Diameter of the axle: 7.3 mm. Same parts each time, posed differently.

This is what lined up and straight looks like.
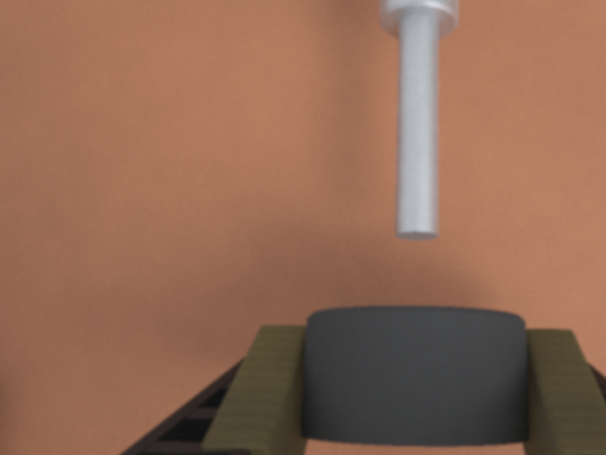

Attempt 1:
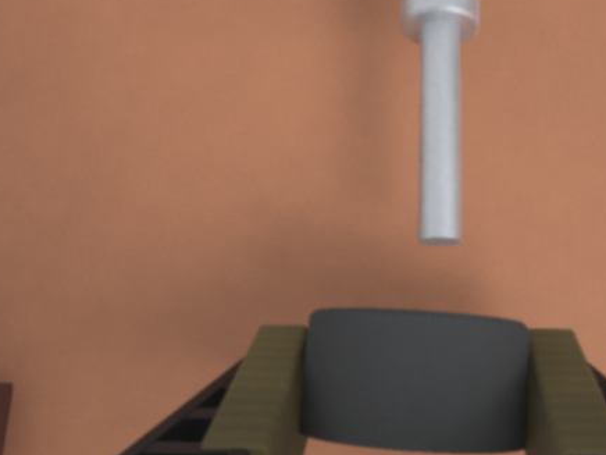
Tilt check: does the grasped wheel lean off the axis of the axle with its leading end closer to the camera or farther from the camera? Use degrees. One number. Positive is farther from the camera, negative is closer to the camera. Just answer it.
-1.9

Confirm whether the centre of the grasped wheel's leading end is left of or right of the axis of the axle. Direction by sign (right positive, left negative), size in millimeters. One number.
-3.4

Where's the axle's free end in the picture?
(439, 241)

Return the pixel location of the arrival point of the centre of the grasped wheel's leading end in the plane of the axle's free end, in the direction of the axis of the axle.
(419, 241)

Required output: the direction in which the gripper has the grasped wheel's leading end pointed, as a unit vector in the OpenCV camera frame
[0.06, -0.97, 0.25]

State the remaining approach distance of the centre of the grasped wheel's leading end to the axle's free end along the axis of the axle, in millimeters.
12.5 mm

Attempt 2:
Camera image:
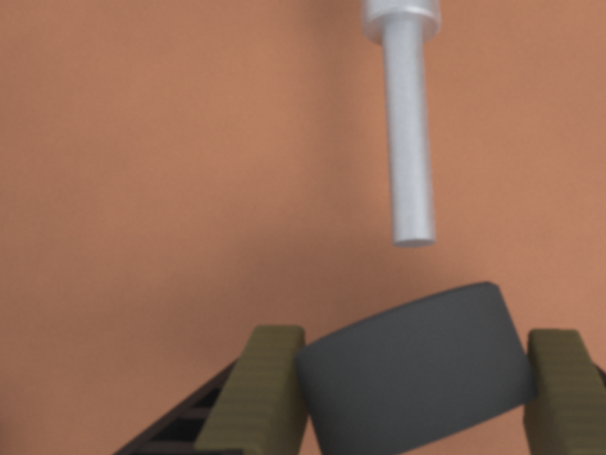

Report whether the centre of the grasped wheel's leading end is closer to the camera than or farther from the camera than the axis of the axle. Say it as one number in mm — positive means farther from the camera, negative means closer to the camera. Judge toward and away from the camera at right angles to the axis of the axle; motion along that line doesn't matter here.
0.7

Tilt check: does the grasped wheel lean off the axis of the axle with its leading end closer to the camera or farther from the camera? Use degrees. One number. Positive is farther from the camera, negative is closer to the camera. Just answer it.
0.6

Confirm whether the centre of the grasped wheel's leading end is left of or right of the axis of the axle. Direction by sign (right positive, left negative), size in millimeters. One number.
-3.7

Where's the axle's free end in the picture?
(414, 243)

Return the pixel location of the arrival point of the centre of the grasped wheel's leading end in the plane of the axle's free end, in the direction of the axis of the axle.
(392, 245)

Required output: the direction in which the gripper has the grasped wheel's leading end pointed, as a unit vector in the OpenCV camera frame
[-0.34, -0.90, 0.27]

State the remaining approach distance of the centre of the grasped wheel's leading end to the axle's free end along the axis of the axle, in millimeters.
12.3 mm

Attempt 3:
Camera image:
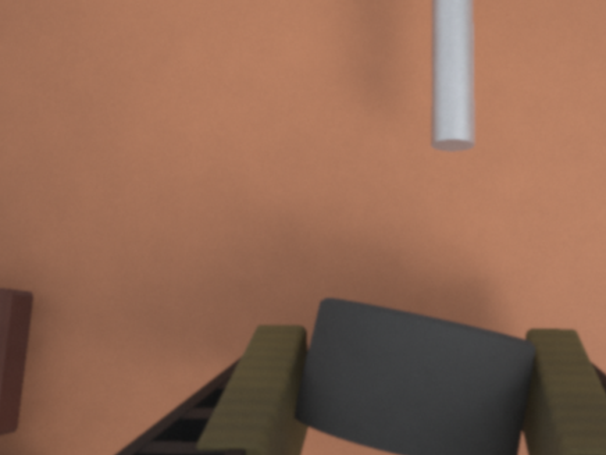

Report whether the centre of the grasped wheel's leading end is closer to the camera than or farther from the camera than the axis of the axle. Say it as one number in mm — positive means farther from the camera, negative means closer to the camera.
1.3

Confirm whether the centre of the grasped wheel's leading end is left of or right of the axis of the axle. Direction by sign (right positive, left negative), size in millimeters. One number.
-4.1

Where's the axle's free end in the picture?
(452, 145)

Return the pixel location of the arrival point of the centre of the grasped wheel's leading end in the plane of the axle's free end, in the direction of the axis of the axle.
(428, 147)

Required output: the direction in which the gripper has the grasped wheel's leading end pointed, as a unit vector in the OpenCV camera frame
[0.21, -0.96, 0.21]

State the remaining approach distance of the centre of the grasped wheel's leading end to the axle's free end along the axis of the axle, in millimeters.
28.8 mm

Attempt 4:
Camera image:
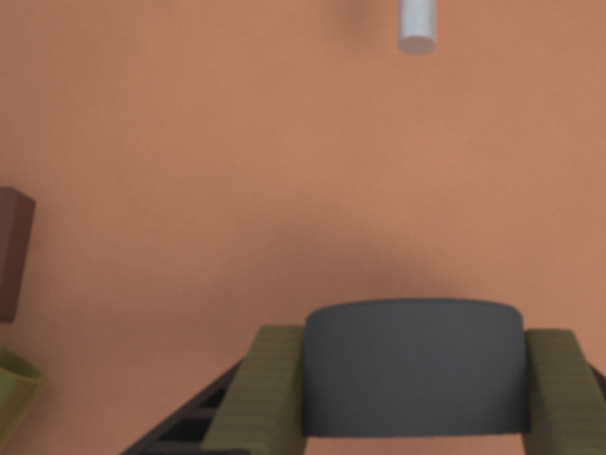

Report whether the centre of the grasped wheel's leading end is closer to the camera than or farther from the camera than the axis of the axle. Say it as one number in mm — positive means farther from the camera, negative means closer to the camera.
-2.5

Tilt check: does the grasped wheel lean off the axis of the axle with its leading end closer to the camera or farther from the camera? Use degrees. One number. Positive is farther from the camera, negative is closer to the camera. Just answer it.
0.1

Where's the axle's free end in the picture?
(416, 45)

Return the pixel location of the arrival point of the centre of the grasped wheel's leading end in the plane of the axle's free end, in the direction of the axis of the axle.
(416, 38)

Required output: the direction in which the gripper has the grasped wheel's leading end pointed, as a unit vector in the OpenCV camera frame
[-0.02, -0.95, 0.32]

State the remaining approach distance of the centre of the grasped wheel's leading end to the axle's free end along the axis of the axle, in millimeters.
51.2 mm

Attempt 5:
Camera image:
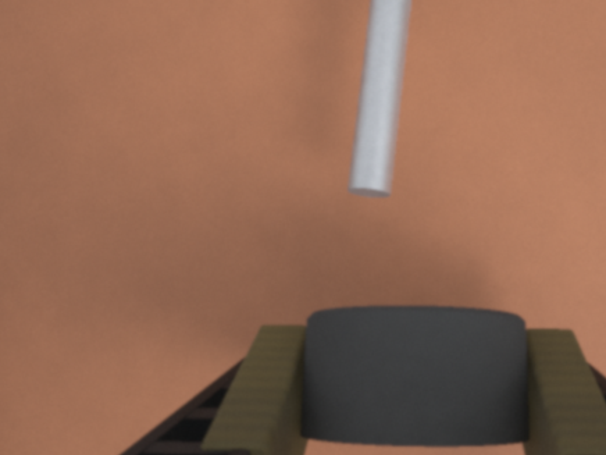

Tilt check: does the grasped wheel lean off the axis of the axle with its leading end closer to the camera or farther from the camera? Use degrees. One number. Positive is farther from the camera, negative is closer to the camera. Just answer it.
3.8

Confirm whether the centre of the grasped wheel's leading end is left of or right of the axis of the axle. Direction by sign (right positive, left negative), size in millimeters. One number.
9.8

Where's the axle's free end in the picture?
(368, 192)

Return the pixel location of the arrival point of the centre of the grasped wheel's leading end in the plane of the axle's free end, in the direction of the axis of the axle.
(427, 199)

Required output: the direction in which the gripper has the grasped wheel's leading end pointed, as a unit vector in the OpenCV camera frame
[0.02, -0.96, 0.27]

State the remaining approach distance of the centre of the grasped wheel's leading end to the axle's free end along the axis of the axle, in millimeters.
19.5 mm

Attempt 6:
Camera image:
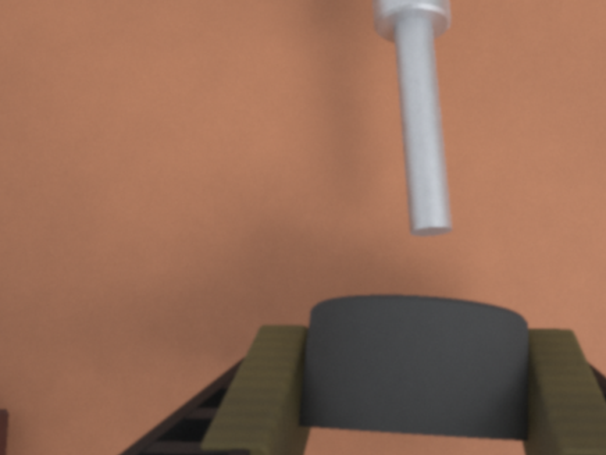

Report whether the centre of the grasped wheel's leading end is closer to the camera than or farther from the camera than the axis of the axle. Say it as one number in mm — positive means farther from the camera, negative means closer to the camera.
-2.8

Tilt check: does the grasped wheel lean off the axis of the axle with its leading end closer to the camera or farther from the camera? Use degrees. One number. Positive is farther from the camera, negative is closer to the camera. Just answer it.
3.6

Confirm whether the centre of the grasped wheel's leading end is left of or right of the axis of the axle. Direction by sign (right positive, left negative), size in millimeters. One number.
-3.2

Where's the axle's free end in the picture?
(431, 231)

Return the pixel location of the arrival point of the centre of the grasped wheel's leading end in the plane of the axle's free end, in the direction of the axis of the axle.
(411, 229)

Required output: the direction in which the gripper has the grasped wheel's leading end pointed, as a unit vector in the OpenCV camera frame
[0.06, -0.94, 0.33]

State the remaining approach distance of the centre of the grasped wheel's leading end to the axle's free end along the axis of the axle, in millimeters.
14.2 mm

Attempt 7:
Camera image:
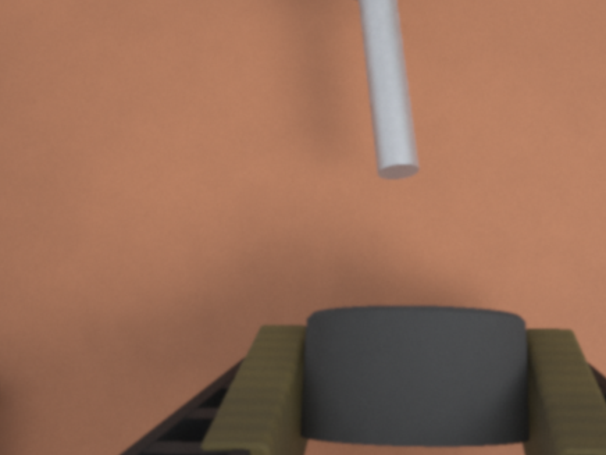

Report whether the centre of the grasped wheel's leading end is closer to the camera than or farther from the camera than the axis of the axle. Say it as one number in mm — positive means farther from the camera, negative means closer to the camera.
-0.1

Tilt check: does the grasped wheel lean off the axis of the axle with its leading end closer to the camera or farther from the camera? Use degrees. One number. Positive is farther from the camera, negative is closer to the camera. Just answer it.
-3.2

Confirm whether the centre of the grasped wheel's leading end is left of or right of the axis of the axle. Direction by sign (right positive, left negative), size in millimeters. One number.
0.0

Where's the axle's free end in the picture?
(398, 171)

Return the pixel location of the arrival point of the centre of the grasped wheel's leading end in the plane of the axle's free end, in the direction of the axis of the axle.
(398, 171)

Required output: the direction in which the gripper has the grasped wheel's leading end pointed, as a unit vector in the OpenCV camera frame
[0.02, -0.96, 0.27]

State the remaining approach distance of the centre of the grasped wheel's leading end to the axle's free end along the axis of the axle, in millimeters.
25.3 mm
